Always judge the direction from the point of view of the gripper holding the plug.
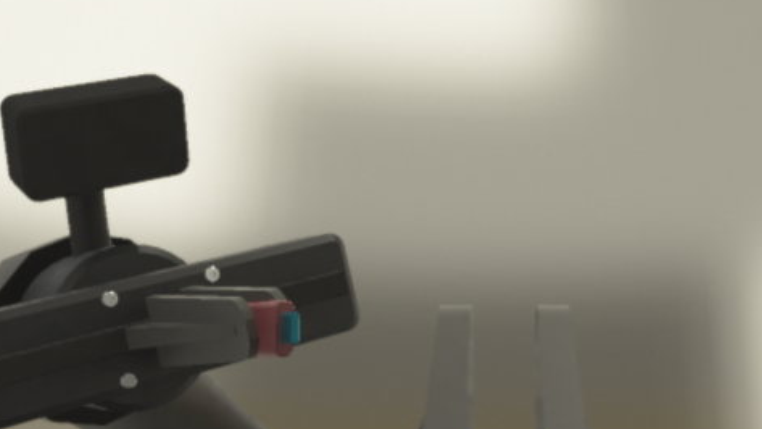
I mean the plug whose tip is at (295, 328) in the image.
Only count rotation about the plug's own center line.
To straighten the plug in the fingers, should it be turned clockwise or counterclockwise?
clockwise
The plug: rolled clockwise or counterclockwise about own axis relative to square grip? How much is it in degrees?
15 degrees counterclockwise
